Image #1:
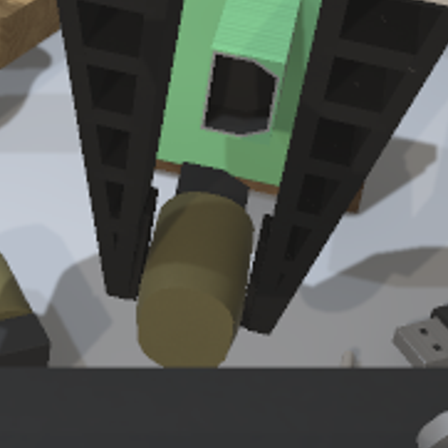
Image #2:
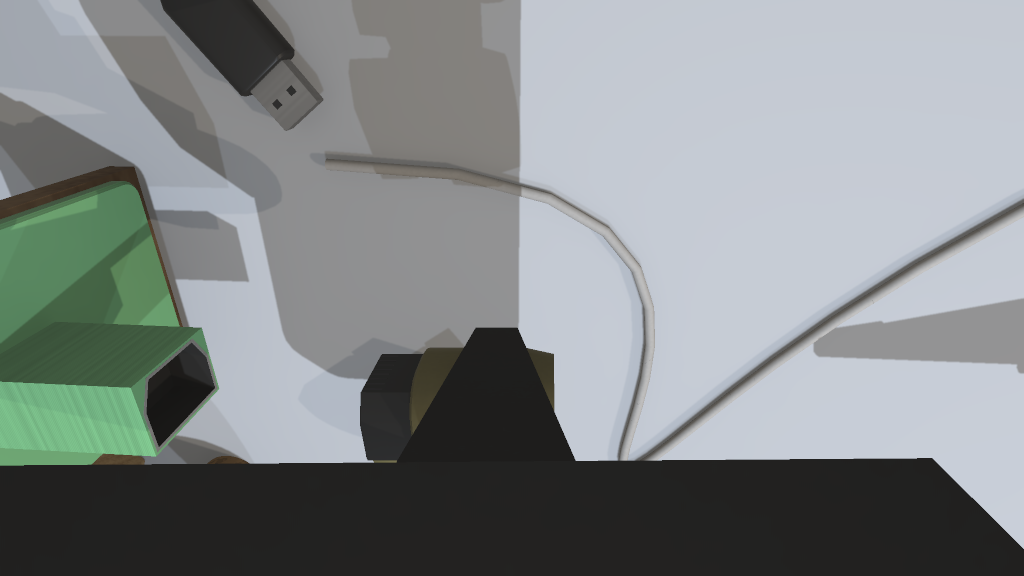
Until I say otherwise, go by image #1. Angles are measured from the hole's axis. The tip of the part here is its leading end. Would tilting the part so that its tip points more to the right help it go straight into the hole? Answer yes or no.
yes

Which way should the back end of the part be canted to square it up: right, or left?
It should be canted left.

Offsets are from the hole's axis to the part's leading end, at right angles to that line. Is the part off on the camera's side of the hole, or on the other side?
the camera's side
